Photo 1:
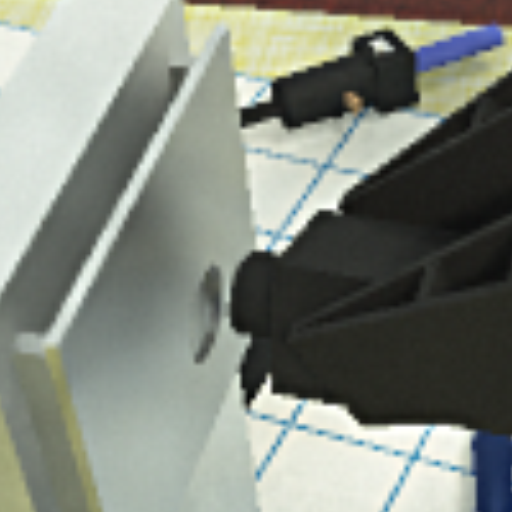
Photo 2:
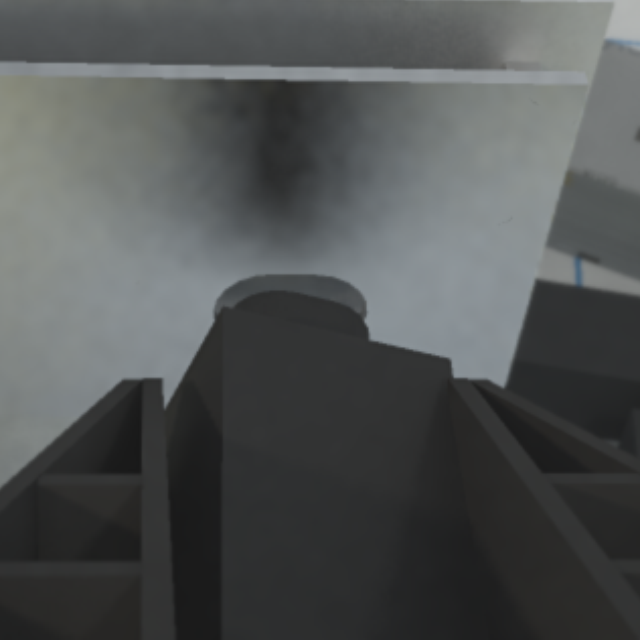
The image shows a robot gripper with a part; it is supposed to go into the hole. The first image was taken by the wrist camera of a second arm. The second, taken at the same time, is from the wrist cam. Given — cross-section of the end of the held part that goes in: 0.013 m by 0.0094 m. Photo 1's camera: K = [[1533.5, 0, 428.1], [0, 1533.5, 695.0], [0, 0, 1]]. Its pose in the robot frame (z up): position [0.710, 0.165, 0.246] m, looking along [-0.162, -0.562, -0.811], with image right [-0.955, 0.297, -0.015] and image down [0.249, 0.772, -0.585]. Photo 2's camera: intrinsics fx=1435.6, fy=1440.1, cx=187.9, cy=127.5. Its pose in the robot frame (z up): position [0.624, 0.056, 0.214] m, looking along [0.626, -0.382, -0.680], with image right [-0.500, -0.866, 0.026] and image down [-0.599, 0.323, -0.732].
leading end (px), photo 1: x=244, y=291
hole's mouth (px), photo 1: x=207, y=314
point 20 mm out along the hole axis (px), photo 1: x=352, y=334
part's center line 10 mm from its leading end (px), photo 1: x=318, y=303
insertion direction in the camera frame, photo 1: [-0.98, -0.17, 0.14]
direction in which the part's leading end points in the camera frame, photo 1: [-0.97, -0.20, 0.13]
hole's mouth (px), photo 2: x=290, y=312
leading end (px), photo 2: x=296, y=327
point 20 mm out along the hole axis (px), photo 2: x=304, y=500
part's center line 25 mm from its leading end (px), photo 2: x=307, y=593
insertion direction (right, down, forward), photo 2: [-0.01, -0.68, 0.73]
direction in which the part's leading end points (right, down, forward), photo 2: [0.02, -0.70, 0.72]
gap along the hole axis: 5.8 mm
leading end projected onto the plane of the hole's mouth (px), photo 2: x=292, y=277
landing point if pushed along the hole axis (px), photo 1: x=201, y=285
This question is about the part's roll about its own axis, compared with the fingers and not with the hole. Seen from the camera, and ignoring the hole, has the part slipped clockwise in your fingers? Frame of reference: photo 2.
Yes
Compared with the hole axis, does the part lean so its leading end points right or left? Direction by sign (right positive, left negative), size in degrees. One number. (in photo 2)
1.6
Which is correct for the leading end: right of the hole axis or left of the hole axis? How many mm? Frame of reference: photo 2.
right, 0.4 mm
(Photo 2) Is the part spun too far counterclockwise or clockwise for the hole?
Clockwise
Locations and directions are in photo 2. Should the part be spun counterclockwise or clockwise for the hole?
Counterclockwise
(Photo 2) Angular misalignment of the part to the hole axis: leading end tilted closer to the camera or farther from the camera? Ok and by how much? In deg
closer, 1.2°
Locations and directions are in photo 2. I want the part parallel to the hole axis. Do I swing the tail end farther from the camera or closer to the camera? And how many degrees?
closer, 1.2°
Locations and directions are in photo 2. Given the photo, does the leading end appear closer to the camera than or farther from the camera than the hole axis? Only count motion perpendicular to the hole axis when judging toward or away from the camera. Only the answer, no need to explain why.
closer
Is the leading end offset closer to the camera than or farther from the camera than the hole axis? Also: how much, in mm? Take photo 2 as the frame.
closer, 5.0 mm
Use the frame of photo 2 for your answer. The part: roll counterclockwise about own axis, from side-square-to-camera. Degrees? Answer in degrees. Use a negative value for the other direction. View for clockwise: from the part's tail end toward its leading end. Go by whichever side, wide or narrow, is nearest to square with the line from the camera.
-23.1
